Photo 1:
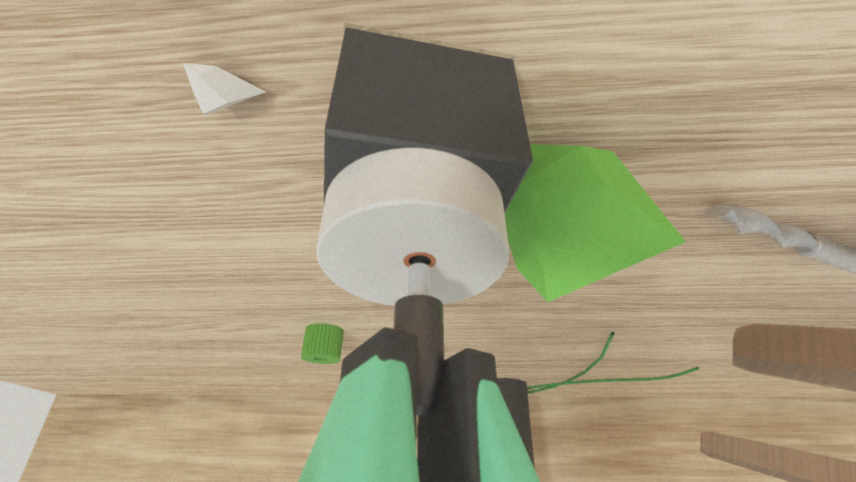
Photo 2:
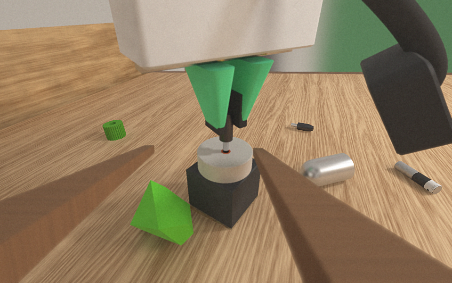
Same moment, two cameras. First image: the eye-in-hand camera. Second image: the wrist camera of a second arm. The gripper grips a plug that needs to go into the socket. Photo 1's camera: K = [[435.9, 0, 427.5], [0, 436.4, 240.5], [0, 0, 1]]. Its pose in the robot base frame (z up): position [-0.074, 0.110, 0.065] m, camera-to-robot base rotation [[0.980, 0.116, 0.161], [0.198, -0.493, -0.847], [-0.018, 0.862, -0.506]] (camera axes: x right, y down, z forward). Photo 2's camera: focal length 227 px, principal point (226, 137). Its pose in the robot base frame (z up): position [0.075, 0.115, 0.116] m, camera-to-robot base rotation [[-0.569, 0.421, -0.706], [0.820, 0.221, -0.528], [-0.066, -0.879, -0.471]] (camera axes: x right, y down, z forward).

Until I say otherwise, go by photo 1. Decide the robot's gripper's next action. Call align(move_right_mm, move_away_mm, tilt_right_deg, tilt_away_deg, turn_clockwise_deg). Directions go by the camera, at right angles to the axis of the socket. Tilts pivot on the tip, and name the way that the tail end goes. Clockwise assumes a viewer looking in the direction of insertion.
align(0.0, 0.0, 0, 0, 0)
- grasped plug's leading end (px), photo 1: (419, 266)
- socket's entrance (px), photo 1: (419, 261)
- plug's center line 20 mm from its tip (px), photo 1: (418, 342)
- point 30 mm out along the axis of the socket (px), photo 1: (418, 380)
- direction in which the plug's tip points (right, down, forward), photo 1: [0.00, -0.81, 0.58]
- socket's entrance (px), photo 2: (225, 151)
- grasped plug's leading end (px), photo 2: (225, 149)
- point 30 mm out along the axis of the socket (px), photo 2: (226, 120)
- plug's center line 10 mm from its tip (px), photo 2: (225, 139)
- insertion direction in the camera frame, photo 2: [-0.01, 0.85, 0.52]
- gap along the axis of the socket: 1.6 mm
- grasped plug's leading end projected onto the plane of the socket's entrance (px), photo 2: (225, 151)
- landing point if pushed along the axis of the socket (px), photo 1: (419, 261)
